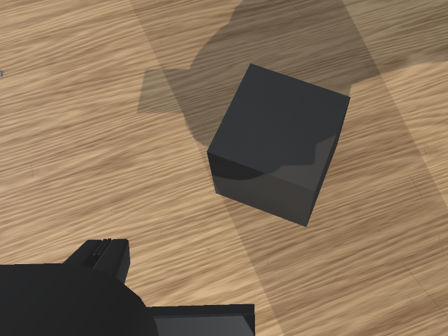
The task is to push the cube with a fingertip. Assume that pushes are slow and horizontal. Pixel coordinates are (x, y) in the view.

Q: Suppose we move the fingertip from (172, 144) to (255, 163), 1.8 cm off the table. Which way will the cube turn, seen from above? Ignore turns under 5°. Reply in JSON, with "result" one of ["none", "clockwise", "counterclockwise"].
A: {"result": "counterclockwise"}

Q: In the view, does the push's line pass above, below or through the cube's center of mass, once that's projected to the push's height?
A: Below it
